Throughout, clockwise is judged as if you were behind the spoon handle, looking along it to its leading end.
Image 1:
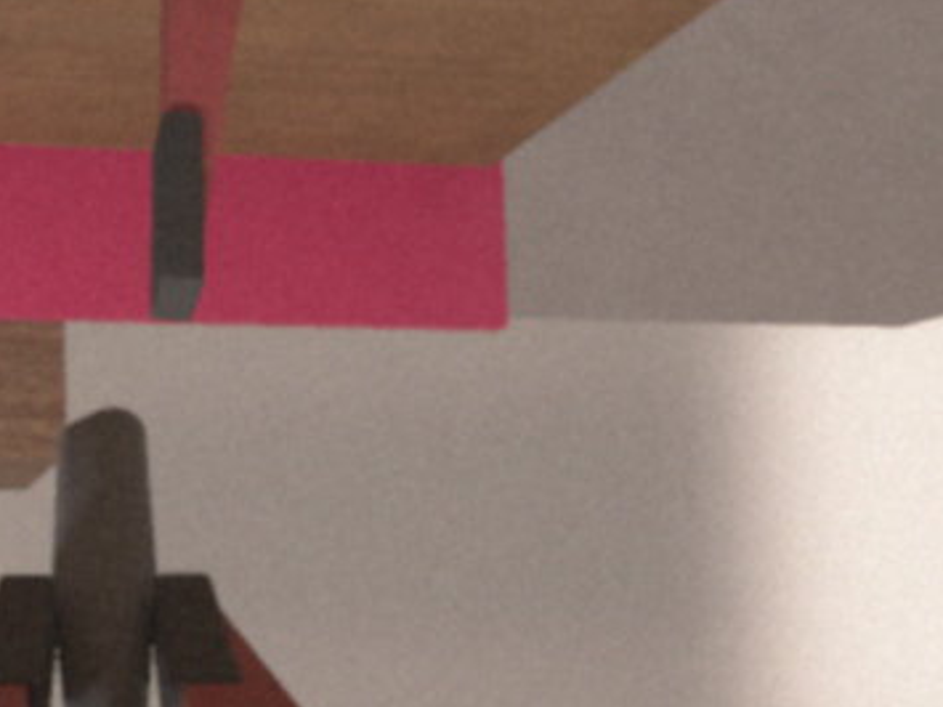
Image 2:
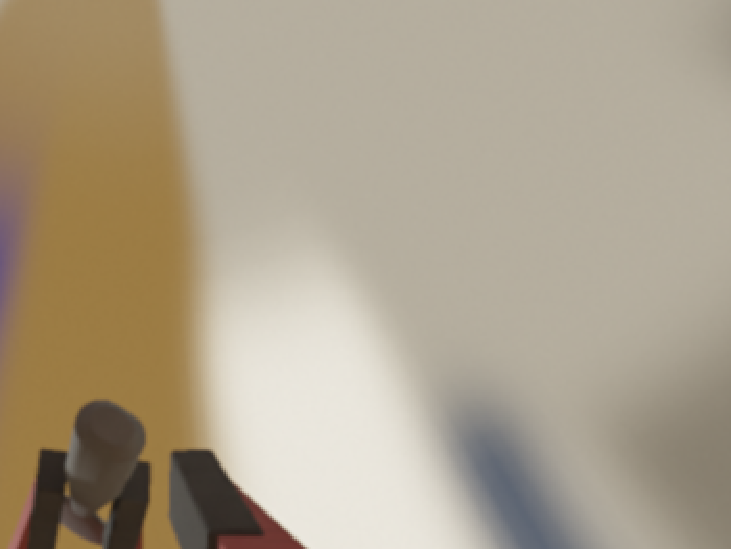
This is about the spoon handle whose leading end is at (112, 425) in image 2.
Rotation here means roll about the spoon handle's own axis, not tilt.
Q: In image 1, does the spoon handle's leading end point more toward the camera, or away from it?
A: away

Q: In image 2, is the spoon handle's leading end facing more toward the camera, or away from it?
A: toward

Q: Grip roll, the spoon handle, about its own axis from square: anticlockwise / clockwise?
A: anticlockwise
